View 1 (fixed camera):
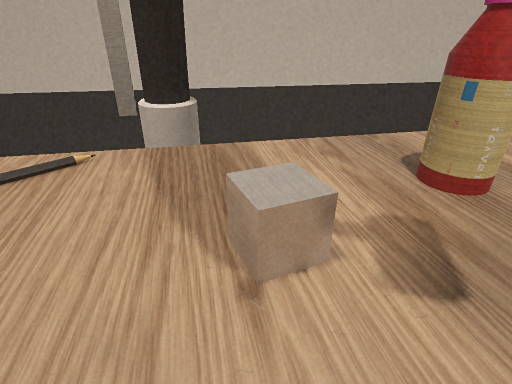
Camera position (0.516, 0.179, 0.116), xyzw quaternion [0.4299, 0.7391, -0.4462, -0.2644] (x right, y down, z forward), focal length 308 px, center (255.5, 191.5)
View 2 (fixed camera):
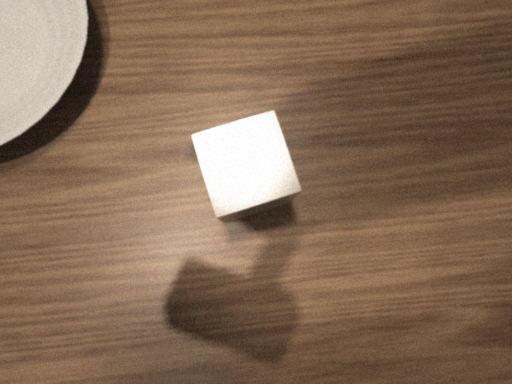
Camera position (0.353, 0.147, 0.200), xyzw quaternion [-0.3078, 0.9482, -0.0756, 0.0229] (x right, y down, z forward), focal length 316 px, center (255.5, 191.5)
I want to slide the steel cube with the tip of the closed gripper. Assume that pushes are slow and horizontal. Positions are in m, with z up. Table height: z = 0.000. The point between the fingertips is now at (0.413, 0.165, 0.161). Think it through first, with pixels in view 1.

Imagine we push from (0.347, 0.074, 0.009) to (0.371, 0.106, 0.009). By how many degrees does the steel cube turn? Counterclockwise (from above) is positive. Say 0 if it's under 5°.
Center of mass: (277, 217)
Path: (242, 196) to (266, 223)
Looking along the push, its line passes 0.001 m left of the center of mass.
That leaves almost no lever to turn it.
Answer: 0
